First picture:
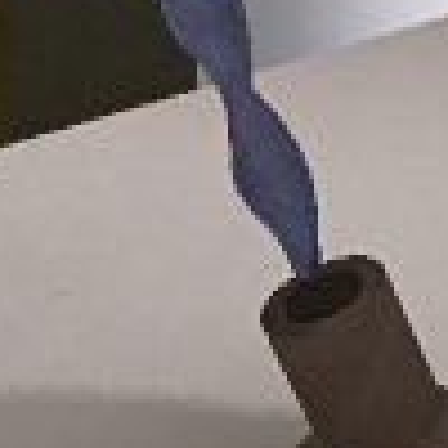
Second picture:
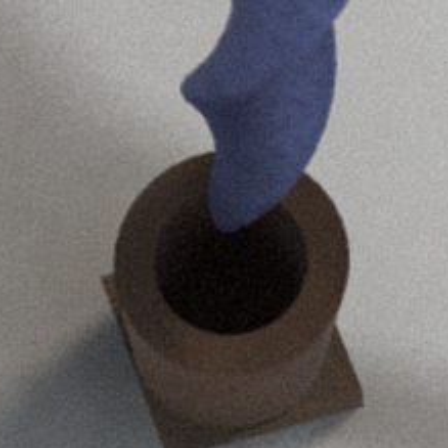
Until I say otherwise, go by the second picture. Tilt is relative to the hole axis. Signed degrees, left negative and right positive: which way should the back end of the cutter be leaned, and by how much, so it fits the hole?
-3°
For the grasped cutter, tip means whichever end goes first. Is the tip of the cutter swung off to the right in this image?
No.
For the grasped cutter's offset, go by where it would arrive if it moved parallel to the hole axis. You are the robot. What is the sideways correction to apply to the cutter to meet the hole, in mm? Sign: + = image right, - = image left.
-0.8 mm
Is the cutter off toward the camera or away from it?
away
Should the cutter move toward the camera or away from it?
toward
